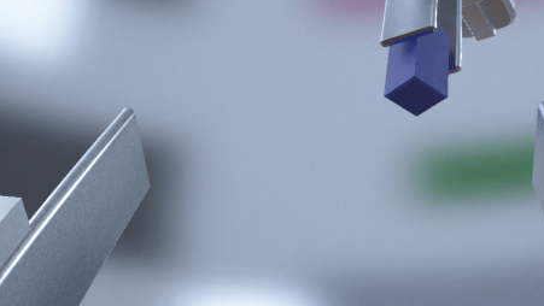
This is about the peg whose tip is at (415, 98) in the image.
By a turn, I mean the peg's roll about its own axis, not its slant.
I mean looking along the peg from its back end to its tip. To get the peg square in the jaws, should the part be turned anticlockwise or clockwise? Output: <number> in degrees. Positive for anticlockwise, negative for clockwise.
21
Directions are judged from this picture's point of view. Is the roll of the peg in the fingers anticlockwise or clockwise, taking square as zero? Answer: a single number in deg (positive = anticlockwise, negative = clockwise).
21
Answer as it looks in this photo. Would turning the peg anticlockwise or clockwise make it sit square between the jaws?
Clockwise
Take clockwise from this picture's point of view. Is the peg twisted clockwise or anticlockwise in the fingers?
Anticlockwise
